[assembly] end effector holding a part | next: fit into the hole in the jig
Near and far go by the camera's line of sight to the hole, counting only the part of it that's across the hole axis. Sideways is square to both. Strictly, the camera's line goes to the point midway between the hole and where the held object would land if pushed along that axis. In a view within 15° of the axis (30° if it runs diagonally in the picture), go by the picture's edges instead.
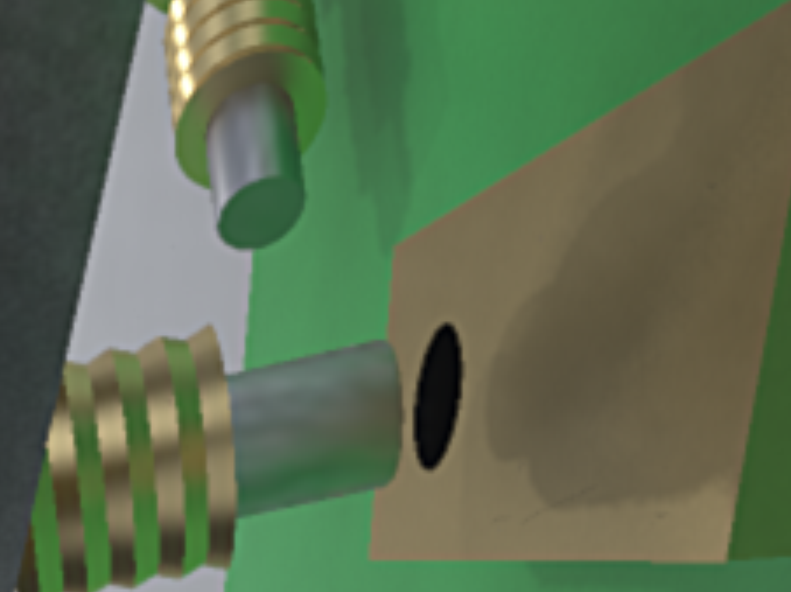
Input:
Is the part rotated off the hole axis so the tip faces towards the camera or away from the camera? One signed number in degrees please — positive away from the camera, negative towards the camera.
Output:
-4

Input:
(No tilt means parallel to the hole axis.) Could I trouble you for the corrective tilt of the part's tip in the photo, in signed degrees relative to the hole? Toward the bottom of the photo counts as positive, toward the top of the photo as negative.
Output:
+7°

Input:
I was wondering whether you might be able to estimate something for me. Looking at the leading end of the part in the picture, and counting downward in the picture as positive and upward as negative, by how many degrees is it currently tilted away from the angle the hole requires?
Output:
-7°

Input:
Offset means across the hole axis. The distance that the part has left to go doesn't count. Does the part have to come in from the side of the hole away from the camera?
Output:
No

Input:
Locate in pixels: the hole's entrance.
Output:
(436, 398)

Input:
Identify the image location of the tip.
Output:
(386, 413)

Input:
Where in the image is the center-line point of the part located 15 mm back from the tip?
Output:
(206, 453)

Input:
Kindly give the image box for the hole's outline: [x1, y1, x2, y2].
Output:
[413, 322, 462, 471]

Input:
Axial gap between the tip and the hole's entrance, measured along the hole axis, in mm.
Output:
7.6 mm

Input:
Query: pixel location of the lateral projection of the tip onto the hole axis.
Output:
(351, 405)

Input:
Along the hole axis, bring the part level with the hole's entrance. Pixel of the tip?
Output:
(478, 406)

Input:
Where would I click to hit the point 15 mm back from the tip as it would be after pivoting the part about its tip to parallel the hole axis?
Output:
(208, 428)

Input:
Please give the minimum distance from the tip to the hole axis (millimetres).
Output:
10.0
